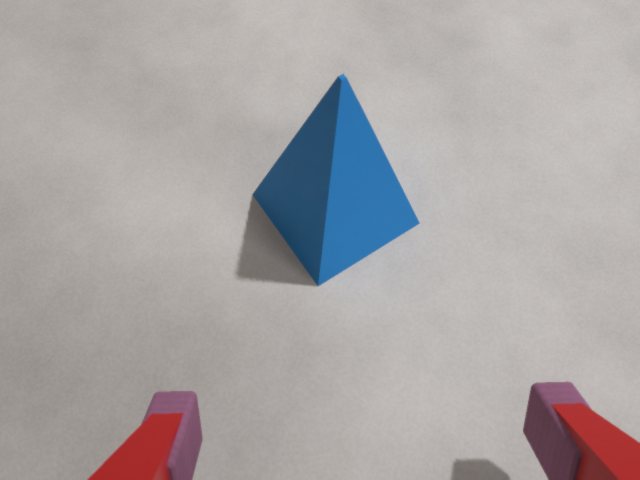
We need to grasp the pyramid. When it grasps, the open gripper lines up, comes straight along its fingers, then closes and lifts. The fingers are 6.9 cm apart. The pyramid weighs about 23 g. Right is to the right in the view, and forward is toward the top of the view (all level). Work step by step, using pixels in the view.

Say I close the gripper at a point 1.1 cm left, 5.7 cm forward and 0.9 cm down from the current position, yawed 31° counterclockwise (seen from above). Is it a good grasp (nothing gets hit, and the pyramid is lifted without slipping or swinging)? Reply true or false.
Open fingertips: [203, 263] and [413, 150]
Their height above the table: 1.3 cm
Way in: clear.
The fingers overlap it by 1.5 cm from their tips.
Width at the pads: 3.0 cm
Once gripped, the pads press on it about 20° from head-on.
Weight: about 23 g
Center of mass: [336, 183]
The pads can hold that.
Answer: true
